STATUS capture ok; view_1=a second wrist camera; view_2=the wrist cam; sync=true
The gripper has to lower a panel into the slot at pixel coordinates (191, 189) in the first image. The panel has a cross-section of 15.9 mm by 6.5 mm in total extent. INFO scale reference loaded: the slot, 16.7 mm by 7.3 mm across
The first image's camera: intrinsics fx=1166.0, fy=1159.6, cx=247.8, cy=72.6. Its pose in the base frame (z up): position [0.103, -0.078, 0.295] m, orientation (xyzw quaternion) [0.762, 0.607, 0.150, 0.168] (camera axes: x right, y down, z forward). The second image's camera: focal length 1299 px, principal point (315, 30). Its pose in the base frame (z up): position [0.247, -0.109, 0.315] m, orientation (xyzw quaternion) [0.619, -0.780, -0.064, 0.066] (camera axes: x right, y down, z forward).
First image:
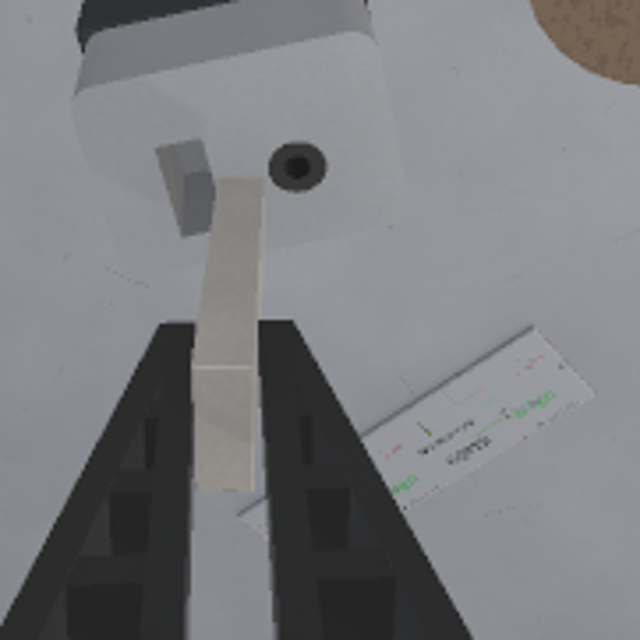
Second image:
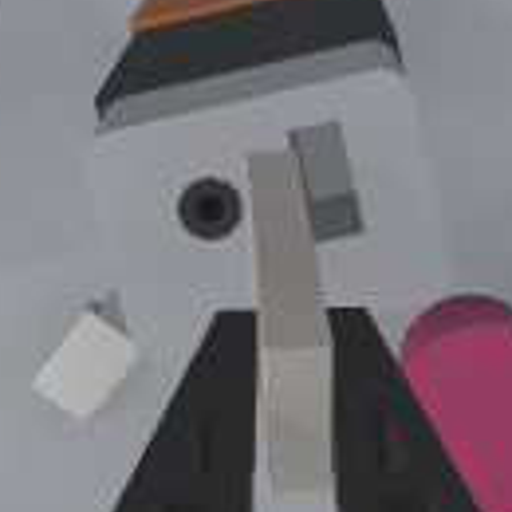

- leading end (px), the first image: (241, 226)
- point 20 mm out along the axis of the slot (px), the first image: (188, 265)
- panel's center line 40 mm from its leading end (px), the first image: (226, 386)
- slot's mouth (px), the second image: (326, 182)
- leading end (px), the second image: (272, 207)
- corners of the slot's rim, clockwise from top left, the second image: (287, 131), (339, 119), (365, 232), (314, 244)
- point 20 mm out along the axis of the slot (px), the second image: (331, 230)
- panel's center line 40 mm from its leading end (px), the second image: (293, 375)
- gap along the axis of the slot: 10.6 mm
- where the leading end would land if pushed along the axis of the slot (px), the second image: (273, 182)
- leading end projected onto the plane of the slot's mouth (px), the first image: (239, 188)
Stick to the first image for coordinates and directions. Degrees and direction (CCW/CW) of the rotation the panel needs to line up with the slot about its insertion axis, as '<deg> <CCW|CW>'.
12 CCW
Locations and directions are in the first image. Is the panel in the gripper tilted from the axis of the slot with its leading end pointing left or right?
right
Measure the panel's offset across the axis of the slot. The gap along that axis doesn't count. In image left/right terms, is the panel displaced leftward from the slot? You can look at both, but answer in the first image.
No
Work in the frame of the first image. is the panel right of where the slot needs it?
yes
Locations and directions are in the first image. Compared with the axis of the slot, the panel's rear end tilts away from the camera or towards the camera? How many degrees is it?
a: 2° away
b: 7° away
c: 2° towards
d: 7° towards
d
